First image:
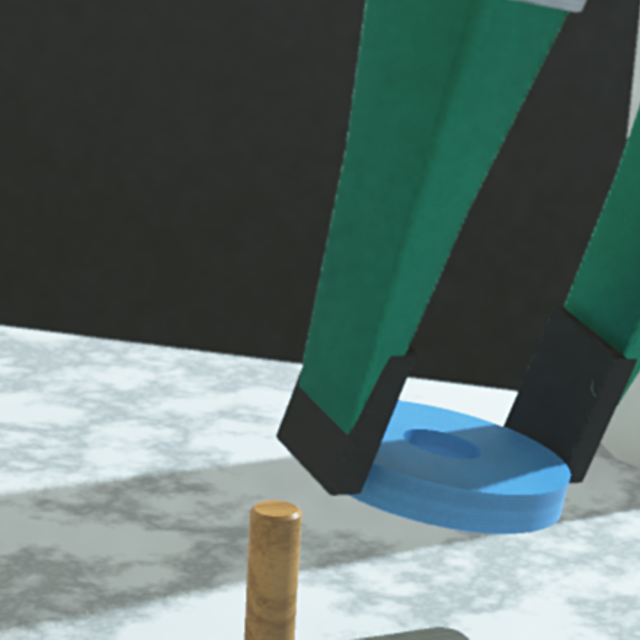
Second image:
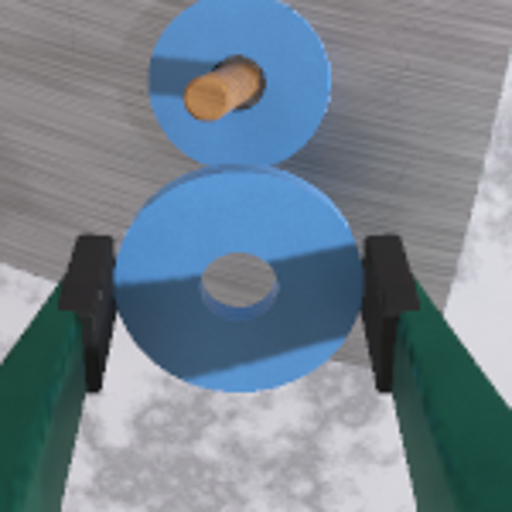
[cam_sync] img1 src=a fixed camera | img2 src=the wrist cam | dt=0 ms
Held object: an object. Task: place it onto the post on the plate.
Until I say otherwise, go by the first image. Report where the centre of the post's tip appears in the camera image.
(276,508)
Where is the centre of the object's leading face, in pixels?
(432,482)
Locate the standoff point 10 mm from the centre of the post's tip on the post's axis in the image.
(278,459)
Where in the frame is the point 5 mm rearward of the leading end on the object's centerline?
(439,456)
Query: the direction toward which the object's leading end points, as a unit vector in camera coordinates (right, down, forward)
[-0.23, 0.96, 0.19]
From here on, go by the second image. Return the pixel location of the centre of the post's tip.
(206,99)
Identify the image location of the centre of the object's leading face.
(238,274)
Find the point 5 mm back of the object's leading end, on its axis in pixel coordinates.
(238,282)
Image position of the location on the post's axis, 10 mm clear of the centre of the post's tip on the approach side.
(197,103)
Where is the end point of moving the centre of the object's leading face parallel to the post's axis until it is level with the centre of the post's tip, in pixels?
(248,256)
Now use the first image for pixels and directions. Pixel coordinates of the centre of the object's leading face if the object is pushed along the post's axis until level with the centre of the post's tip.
(427,558)
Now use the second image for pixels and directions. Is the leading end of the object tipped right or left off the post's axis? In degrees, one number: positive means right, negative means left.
-8
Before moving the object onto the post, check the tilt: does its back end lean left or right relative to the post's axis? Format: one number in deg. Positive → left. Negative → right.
-8
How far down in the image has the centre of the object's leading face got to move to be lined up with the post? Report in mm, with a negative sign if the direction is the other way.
-34.7
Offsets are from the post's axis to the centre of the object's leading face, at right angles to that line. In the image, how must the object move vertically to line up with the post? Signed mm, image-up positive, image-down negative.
+34.7 mm
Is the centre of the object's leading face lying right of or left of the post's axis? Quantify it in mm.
Right, 9.1 mm
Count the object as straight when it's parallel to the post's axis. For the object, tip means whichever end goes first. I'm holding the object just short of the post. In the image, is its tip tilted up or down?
Up
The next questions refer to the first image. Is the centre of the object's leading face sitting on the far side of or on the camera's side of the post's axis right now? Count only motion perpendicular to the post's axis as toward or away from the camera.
Camera's side
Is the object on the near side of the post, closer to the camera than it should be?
Yes
